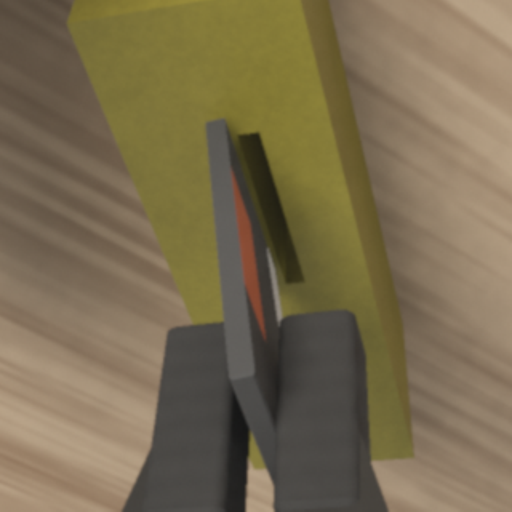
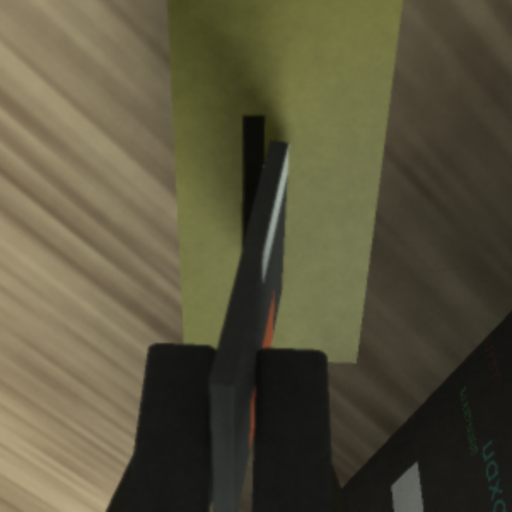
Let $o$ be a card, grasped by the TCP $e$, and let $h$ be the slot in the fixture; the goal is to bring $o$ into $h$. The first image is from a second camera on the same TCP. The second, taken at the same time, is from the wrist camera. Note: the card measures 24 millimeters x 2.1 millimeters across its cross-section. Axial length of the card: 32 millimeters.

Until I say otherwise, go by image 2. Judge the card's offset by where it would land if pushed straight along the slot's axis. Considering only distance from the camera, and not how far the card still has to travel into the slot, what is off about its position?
It is too far from the camera
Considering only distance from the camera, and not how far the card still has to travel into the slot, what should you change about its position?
Move it closer to the camera
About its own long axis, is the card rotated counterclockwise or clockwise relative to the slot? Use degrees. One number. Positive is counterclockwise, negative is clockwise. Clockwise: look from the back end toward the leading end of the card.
0
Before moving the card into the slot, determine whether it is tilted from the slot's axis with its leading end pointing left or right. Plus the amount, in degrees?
9° right
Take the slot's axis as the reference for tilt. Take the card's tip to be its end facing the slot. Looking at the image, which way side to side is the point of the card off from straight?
Right
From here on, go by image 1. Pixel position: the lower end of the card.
(241, 199)
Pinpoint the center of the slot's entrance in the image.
(273, 212)
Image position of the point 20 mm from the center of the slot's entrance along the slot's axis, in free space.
(266, 364)
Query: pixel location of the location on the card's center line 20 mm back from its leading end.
(260, 345)
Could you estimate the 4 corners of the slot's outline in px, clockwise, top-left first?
(237, 134), (259, 131), (305, 282), (285, 284)
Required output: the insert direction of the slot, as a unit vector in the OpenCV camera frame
[0.07, -0.60, 0.79]
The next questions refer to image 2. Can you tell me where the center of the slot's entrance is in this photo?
(252, 197)
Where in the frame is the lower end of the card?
(276, 219)
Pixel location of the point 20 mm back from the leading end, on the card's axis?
(245, 357)
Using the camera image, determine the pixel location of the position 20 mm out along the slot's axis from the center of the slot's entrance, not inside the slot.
(247, 337)
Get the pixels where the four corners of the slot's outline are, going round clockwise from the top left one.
(242, 114), (265, 115), (260, 270), (241, 269)
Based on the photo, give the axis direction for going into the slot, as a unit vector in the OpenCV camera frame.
[0.07, -0.60, 0.79]
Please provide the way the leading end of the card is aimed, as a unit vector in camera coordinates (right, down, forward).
[0.22, -0.59, 0.78]
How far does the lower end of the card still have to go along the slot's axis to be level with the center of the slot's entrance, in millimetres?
0.3 mm
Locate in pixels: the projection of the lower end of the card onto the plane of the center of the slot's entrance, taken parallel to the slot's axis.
(276, 217)
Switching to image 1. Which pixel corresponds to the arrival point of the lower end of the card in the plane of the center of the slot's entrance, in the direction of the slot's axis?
(242, 197)
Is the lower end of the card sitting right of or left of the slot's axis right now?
left
